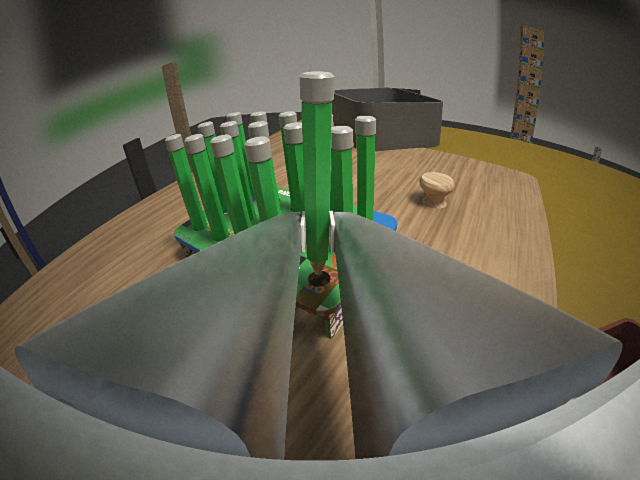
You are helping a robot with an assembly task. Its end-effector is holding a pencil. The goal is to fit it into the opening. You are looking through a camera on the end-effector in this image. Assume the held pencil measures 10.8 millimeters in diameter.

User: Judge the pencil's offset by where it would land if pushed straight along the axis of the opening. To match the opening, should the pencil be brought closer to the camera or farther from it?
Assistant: Farther

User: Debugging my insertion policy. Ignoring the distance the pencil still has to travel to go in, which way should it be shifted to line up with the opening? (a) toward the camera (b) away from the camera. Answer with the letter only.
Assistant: b

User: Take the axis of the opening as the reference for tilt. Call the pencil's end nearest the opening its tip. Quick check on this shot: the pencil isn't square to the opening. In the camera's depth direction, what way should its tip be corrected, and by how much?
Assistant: Toward the camera, 5°

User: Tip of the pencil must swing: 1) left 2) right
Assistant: 2
